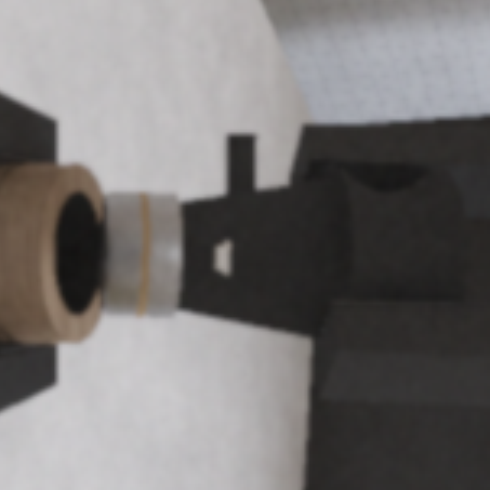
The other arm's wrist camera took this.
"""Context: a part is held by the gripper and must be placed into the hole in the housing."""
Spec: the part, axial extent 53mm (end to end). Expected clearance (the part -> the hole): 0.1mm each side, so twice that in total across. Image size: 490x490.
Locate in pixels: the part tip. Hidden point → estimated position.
(103, 253)
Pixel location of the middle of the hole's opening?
(78, 253)
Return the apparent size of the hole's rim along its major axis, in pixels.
125 px
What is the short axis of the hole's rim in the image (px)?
50 px
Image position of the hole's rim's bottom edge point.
(78, 316)
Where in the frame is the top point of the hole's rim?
(79, 190)
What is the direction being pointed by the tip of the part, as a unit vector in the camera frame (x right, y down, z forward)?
[-1.00, -0.03, -0.05]
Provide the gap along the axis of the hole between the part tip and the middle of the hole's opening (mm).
4.0 mm
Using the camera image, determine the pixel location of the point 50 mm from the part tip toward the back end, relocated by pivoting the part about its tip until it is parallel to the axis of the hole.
(432, 255)
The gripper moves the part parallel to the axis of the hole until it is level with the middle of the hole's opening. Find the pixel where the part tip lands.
(79, 253)
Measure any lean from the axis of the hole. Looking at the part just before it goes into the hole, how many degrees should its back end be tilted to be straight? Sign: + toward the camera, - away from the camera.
+25°
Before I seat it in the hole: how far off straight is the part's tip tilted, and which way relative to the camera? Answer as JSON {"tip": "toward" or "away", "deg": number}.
{"tip": "toward", "deg": 25}
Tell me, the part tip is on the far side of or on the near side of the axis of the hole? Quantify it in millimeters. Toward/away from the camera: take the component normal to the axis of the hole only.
0.0 mm
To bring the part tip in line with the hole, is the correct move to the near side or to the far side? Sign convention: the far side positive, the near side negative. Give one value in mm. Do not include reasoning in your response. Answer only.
0.0
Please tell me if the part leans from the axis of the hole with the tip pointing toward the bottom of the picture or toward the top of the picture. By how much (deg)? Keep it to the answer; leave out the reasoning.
Up, 1°
